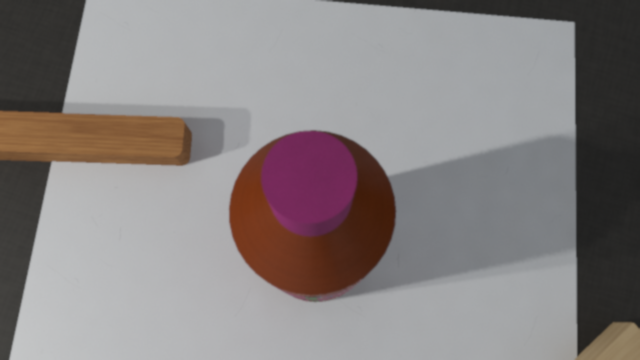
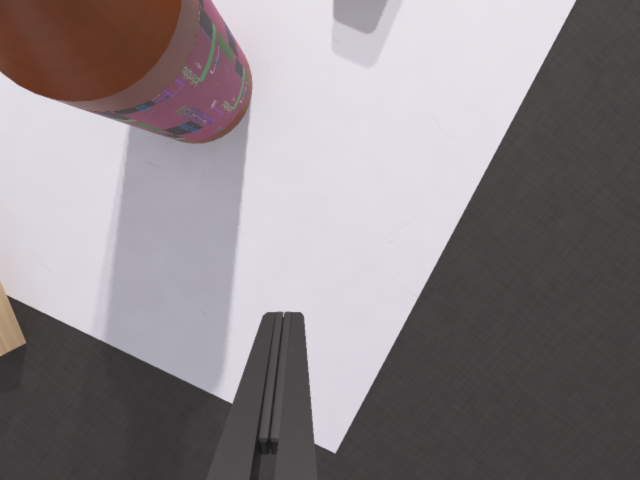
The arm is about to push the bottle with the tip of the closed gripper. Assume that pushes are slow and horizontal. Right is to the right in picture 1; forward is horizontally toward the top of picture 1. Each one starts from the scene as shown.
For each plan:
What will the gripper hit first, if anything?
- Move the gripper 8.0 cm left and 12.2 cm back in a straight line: The bottle
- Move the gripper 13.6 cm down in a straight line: Nothing
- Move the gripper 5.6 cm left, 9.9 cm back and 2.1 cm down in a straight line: The bottle
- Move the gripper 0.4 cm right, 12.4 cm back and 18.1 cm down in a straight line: The bottle
